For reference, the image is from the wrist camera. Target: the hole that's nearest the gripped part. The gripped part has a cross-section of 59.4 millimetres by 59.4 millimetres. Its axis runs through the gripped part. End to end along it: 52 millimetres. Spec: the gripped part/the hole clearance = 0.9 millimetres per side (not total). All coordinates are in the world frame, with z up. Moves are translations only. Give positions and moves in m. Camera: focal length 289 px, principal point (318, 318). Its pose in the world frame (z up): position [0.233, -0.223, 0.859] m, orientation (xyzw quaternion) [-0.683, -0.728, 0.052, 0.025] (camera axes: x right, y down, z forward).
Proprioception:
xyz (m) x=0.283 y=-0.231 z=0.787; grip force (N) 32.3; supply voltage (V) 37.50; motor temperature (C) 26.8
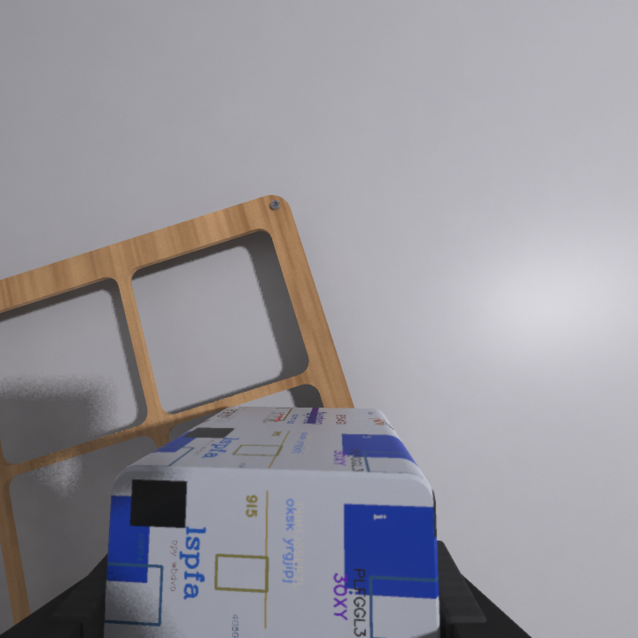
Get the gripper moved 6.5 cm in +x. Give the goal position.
x=0.348 y=-0.231 z=0.787
